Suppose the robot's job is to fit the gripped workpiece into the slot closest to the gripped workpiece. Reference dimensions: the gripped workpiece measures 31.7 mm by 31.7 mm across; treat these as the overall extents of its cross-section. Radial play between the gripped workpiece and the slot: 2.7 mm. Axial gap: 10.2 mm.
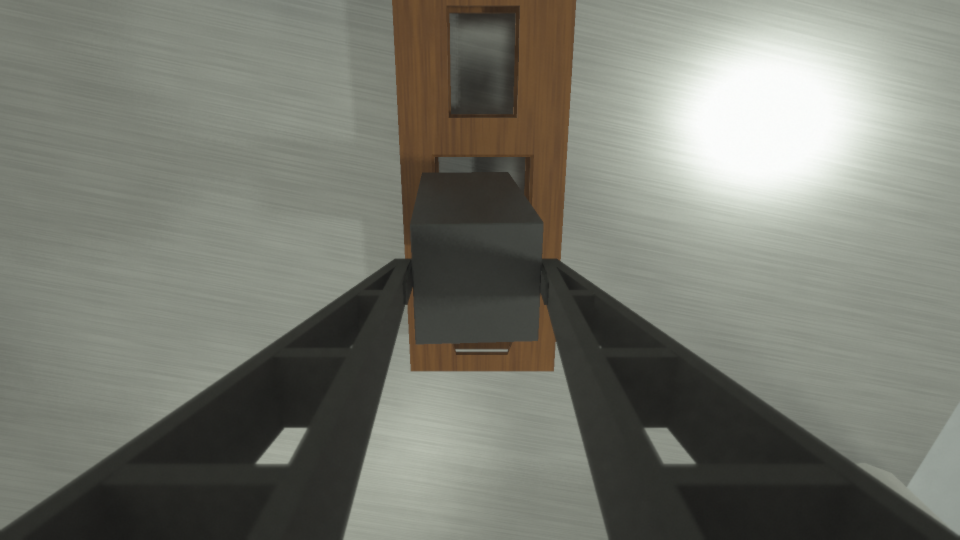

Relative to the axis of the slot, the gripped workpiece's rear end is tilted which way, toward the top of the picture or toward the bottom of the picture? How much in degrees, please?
0.0 degrees
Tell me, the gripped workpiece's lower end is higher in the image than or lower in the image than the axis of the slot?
Lower
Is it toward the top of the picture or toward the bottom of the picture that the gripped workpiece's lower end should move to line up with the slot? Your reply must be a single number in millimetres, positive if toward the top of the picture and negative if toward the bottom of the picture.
1.3
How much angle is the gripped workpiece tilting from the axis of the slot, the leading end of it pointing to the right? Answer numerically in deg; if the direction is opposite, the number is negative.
-3.3
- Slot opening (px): (482,204)
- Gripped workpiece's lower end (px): (465,214)
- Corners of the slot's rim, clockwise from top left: (434,157), (530,157), (527,249), (436,249)
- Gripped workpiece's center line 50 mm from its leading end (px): (472,256)
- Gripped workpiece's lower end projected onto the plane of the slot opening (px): (466,207)
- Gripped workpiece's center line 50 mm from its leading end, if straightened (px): (462,256)
